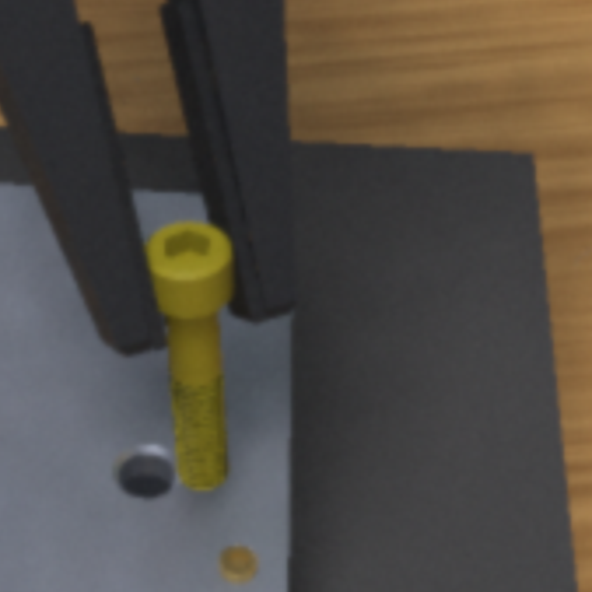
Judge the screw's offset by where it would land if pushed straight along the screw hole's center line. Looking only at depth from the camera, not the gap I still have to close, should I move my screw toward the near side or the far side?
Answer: Toward the far side.

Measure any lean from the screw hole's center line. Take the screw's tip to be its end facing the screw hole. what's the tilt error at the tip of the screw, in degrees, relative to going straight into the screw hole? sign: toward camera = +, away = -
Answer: +5.6°

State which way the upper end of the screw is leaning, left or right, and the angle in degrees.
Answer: Left, 4.8 degrees

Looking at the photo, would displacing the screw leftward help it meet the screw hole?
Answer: Yes

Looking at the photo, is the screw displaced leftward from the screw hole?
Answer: No
